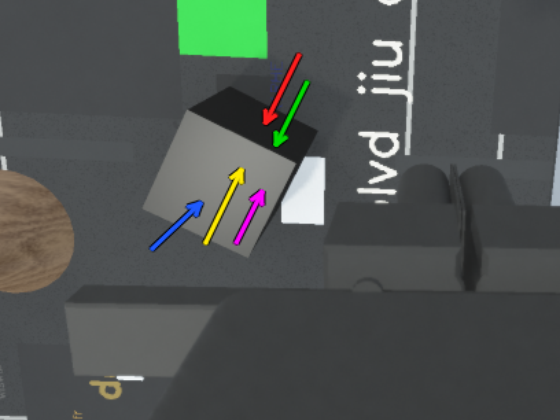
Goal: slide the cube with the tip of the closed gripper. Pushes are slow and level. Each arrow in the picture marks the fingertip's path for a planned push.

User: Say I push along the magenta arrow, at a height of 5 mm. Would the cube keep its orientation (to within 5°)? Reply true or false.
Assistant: false
